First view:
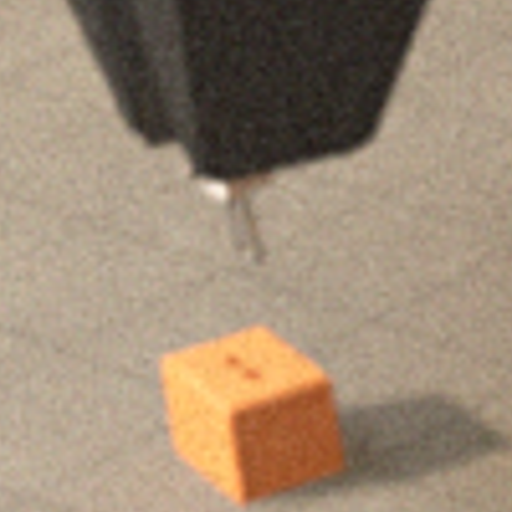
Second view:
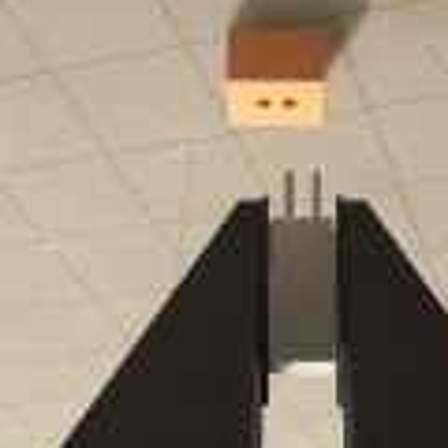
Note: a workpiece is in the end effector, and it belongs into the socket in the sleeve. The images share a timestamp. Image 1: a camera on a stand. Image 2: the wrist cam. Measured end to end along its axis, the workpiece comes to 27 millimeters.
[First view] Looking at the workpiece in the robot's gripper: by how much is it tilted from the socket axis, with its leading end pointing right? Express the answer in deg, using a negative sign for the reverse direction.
+4.3
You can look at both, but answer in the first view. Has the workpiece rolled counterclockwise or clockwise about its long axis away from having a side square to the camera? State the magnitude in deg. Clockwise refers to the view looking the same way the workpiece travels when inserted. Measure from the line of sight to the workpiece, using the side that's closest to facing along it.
Unclear from this view: somewhere between 13.0° clockwise and 28.0° counterclockwise. I'd look again from closer, or from another side.
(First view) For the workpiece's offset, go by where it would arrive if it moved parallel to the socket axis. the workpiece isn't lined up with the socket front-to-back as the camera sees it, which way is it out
forward, toward the camera
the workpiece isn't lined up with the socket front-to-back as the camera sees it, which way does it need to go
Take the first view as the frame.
back, away from the camera
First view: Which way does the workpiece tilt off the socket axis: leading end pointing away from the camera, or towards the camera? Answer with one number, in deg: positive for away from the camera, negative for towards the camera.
+1.7
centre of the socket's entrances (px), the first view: (245, 366)
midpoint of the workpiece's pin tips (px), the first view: (248, 257)
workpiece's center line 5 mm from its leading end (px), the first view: (236, 205)
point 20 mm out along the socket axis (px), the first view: (214, 158)
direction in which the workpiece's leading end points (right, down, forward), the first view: [0.11, 0.87, 0.48]
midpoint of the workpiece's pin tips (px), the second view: (302, 174)
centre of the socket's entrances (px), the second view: (276, 103)
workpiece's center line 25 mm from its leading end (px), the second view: (302, 353)
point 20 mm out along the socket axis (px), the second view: (274, 228)
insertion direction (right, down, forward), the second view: [0.00, -0.74, 0.67]
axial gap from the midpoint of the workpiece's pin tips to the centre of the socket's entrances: 12 mm
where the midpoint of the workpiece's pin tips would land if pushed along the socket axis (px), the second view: (302, 102)
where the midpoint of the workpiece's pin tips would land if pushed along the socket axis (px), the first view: (266, 379)
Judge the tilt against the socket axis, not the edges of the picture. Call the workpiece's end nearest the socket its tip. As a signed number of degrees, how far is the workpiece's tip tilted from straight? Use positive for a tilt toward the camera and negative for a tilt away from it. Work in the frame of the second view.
+4.6°
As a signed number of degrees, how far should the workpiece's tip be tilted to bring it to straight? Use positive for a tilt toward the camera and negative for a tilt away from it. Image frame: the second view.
-4.6°
